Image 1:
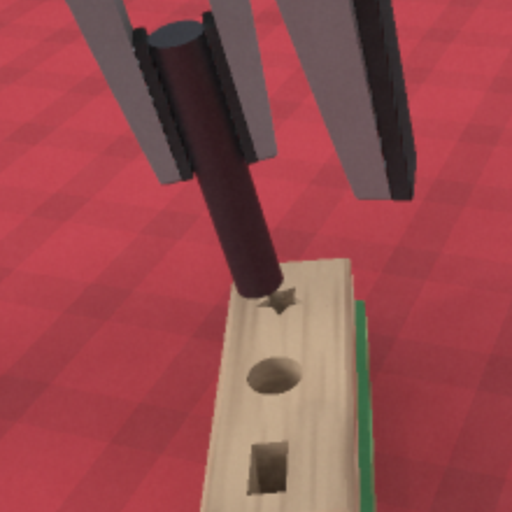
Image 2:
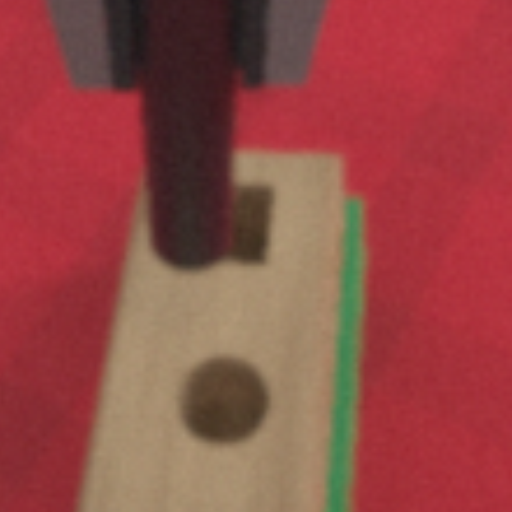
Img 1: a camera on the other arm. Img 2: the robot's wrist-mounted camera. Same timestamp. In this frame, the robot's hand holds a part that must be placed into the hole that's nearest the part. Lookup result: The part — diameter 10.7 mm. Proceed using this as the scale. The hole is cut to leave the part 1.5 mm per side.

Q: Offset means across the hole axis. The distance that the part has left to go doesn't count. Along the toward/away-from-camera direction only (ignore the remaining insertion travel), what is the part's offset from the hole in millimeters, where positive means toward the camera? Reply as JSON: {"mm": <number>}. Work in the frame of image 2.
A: {"mm": -7.3}
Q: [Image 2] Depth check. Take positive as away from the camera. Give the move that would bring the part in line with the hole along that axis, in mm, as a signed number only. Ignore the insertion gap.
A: -7.3
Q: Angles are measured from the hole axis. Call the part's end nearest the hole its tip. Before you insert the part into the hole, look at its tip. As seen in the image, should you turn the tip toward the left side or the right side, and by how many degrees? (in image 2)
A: The right side, 8 degrees
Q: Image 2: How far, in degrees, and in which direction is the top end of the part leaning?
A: 8° to the right
